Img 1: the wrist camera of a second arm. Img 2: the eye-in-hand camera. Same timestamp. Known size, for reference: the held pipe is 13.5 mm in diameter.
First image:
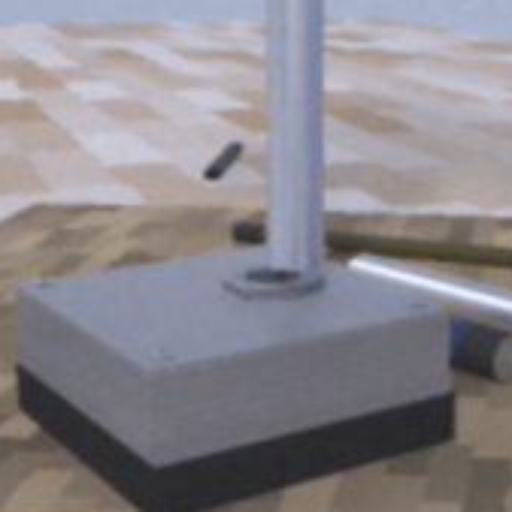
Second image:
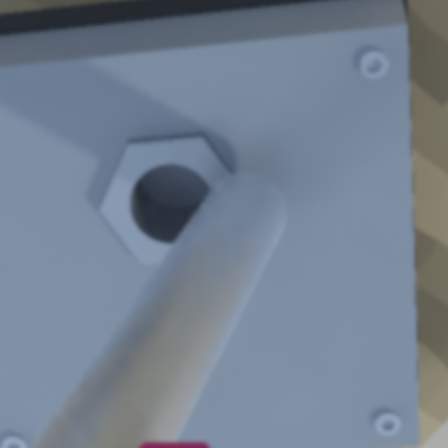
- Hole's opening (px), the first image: (273, 275)
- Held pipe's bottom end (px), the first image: (295, 267)
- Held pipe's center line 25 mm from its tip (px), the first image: (295, 163)
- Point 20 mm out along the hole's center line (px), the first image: (270, 196)
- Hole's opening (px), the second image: (171, 204)
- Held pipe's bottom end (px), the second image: (245, 213)
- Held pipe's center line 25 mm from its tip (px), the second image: (218, 257)
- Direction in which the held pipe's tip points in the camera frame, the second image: [0.26, -0.43, 0.87]
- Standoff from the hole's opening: 5 mm
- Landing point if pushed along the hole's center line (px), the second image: (246, 202)
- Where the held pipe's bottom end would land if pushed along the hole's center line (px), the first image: (295, 287)

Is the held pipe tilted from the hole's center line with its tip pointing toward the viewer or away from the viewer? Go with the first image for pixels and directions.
Toward

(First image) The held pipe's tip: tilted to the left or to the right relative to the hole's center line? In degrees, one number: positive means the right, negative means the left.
-1.5

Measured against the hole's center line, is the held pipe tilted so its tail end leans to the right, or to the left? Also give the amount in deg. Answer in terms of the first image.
1.5° right

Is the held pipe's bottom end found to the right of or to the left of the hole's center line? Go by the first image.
Right

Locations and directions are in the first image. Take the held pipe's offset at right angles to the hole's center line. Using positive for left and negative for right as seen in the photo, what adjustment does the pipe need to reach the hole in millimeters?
+5 mm

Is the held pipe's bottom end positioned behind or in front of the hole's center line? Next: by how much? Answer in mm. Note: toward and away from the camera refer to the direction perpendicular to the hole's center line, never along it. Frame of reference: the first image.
11 mm in front

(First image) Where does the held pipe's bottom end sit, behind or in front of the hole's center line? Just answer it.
In front
